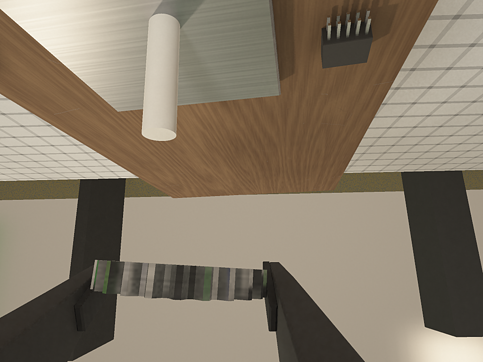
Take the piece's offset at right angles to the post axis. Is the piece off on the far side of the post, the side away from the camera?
No
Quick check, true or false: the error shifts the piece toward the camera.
True
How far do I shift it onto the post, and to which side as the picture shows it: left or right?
9 mm to the left
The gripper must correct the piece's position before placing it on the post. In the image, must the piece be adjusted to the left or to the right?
To the left
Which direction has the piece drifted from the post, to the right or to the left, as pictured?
It has drifted to the right.
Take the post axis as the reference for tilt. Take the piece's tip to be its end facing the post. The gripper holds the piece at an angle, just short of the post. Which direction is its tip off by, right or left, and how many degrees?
Right, 4.1 degrees
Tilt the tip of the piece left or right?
Left
